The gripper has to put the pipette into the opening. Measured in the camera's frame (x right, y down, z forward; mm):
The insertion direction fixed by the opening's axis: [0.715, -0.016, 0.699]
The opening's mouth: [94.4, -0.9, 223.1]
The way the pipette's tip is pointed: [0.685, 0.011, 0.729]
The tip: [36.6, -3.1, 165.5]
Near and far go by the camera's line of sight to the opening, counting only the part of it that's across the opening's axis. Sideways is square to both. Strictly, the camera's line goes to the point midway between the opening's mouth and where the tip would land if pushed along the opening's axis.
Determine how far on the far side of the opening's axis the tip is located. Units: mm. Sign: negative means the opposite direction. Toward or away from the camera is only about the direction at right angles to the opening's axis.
-0.8
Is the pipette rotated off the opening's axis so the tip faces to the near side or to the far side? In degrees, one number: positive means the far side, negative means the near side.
+2
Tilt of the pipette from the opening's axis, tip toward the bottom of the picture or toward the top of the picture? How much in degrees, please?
down, 2°
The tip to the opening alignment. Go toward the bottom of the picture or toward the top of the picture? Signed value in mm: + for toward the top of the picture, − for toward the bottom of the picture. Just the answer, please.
-3.5
